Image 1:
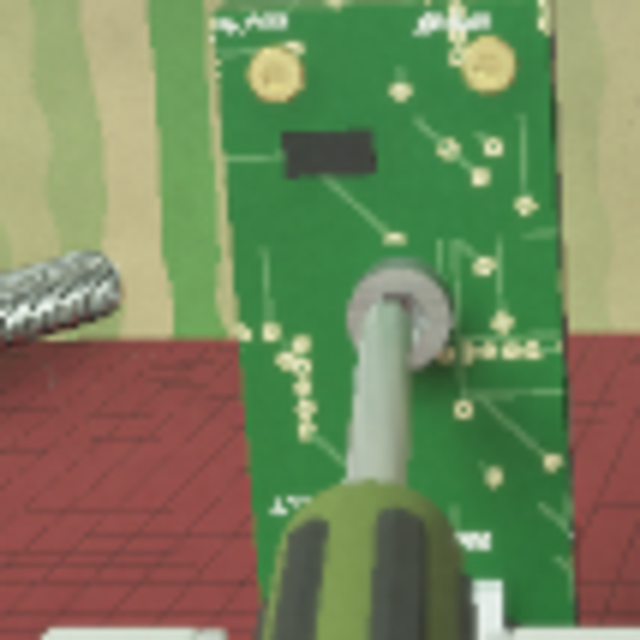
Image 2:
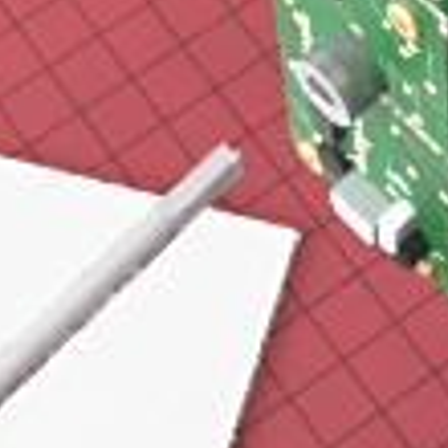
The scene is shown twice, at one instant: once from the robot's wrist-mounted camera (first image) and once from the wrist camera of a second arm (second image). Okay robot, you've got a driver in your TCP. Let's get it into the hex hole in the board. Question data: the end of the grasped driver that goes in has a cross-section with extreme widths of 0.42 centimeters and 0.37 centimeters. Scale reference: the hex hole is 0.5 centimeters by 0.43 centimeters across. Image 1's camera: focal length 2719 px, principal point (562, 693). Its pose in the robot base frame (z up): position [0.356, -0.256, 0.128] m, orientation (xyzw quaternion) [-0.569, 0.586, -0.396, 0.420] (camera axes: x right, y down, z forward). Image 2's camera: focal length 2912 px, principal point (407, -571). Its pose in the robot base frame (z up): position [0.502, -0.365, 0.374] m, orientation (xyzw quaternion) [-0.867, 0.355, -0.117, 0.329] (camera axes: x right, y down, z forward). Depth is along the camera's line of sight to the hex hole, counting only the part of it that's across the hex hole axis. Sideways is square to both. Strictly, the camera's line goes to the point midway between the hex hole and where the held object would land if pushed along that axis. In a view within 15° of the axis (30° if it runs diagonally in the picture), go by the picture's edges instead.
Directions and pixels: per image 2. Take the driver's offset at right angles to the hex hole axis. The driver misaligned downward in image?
No
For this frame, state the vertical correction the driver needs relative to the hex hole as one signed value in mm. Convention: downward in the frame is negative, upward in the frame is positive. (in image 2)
-1.1 mm
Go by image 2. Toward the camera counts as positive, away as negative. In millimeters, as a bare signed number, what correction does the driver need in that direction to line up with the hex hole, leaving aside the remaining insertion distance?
-2.1
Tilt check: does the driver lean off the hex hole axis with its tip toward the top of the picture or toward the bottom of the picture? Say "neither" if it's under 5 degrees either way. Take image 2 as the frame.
neither
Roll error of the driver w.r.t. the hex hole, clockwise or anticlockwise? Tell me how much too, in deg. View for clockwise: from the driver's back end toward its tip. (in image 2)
Can't tell exactly from this view: probably between 26 degrees clockwise and 4 degrees anticlockwise. I'd look again from closer, or from another side.
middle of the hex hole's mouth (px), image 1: (399, 319)
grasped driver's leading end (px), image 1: (387, 322)
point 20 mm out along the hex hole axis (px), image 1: (385, 368)
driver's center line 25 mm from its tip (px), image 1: (382, 393)
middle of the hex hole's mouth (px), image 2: (321, 93)
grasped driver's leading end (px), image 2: (234, 156)
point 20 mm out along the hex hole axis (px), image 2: (186, 210)
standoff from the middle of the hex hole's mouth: 12.7 mm
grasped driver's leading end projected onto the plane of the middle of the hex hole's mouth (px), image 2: (319, 82)
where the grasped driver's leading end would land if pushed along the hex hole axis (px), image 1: (395, 293)
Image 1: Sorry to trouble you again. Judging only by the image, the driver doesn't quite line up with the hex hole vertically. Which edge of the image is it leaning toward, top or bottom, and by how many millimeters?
Top, 2.4 mm
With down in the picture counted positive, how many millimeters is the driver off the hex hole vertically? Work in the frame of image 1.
-2.4 mm
